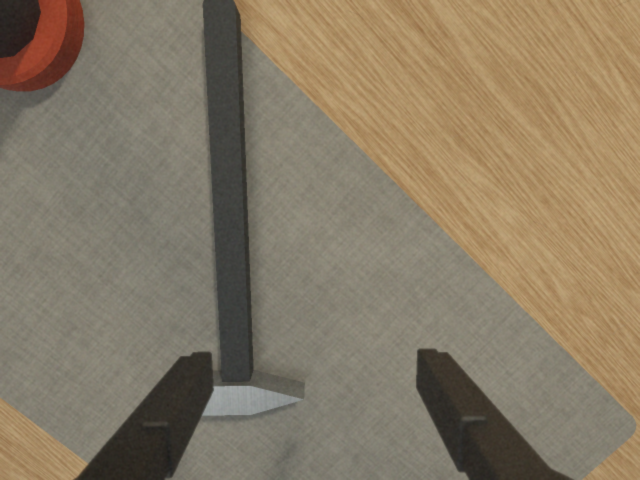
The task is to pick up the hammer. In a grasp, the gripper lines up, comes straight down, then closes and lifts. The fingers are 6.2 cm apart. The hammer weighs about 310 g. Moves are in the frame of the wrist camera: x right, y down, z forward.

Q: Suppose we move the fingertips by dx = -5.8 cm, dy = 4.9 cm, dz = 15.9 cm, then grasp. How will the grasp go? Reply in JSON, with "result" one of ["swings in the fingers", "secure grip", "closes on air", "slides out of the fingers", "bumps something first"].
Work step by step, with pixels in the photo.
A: Open fingertips: (197, 360) and (281, 358)
Their height above the table: 0.5 cm
Way in: clear.
The fingers overlap it by 1.2 cm from their tips.
Width at the pads: 1.9 cm
Once gripped, the pads press on it head-on.
Weight: about 310 g
Center of mass: (233, 363), 0.3 cm horizontally from the middle of where it's gripped
The pads can hold that.
Answer: {"result": "secure grip"}

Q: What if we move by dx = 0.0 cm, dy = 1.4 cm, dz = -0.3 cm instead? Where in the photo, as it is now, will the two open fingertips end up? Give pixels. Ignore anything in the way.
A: (210, 423) and (418, 419)

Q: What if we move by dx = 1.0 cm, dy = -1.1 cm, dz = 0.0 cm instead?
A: (246, 336) and (449, 333)
